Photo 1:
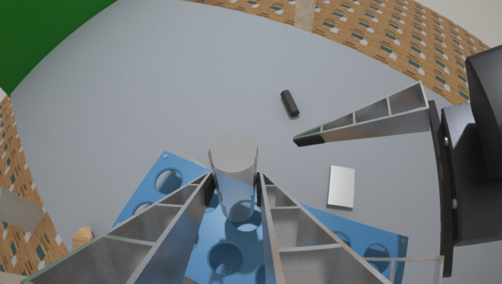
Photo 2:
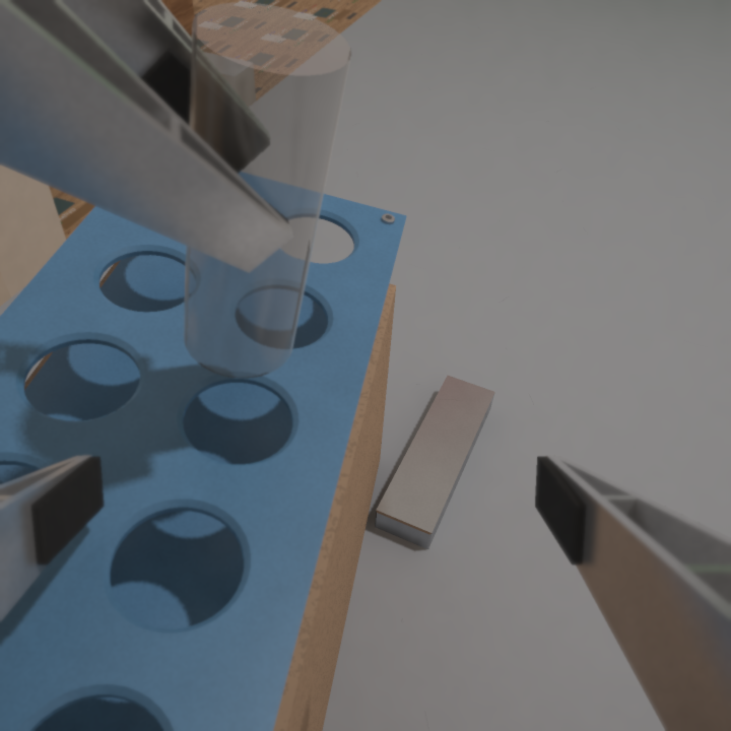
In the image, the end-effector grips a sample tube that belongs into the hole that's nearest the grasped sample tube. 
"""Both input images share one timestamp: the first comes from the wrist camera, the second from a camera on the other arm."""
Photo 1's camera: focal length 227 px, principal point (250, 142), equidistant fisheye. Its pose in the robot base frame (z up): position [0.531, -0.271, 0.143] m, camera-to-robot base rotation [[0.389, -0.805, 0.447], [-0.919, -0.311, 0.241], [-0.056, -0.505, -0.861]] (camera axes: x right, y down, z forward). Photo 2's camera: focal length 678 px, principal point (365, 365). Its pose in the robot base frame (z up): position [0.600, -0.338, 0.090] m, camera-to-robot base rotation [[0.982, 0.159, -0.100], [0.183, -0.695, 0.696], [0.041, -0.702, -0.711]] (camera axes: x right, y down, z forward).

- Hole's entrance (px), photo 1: (246, 215)
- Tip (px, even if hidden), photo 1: (237, 207)
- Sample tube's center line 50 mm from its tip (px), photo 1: (234, 167)
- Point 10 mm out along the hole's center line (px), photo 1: (246, 211)
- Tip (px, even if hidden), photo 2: (239, 340)
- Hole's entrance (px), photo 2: (239, 416)
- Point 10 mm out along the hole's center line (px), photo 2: (241, 387)
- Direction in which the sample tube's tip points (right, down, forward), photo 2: [-0.21, 0.66, 0.72]
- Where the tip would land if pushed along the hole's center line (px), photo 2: (235, 397)
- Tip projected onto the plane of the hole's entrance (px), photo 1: (239, 216)
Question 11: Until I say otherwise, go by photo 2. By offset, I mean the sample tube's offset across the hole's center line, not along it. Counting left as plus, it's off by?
1 mm
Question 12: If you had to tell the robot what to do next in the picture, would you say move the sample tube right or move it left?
I'd say move it right.
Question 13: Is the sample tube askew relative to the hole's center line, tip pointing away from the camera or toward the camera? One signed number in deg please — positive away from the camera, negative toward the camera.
0
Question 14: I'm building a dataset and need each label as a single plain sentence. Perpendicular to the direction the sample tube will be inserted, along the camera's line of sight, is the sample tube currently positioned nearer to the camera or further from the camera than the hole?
It is positioned further from the camera.
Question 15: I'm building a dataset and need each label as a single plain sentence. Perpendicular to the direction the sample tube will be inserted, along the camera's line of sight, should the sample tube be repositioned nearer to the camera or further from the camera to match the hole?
It should be repositioned nearer to the camera.
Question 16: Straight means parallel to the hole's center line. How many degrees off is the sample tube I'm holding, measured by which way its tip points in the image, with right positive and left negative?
-2°
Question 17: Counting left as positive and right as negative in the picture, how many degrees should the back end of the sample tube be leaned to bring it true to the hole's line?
2°
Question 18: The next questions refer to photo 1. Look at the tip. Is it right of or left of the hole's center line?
Left
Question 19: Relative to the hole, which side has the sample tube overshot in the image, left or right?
Left
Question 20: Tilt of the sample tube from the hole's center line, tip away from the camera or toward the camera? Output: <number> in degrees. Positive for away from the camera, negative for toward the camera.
-2
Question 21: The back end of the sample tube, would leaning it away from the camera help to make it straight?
No
